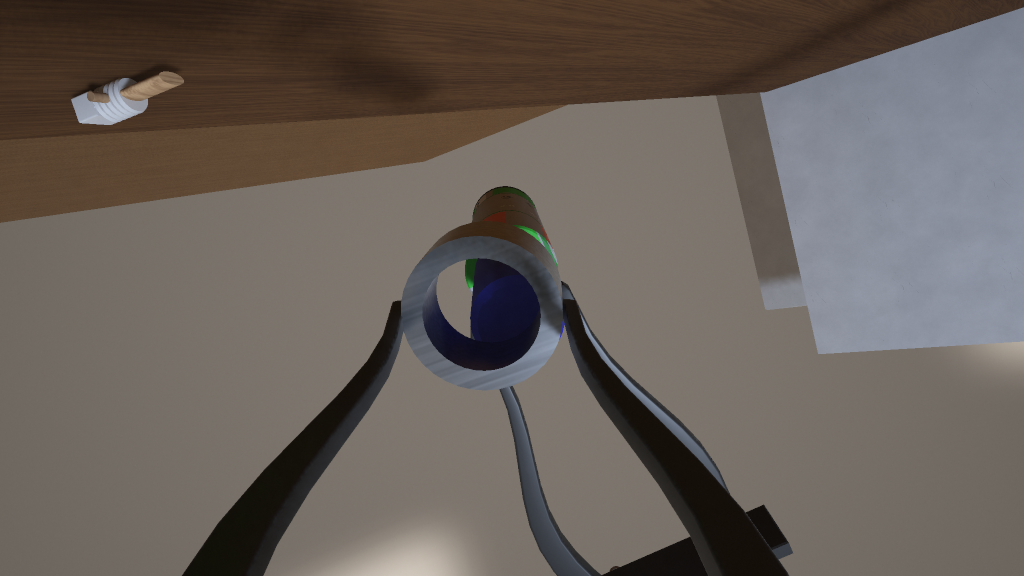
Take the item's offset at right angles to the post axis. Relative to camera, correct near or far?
Far
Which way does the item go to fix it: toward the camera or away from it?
Away from the camera, 9.4 mm.
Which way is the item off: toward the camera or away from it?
Toward the camera, 9.4 mm.
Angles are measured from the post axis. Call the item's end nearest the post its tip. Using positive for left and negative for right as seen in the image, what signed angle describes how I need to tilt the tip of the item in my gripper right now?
5°
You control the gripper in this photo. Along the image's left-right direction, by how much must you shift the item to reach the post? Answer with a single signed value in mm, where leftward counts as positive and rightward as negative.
-7.0 mm
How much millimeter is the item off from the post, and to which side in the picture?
7.0 mm to the left
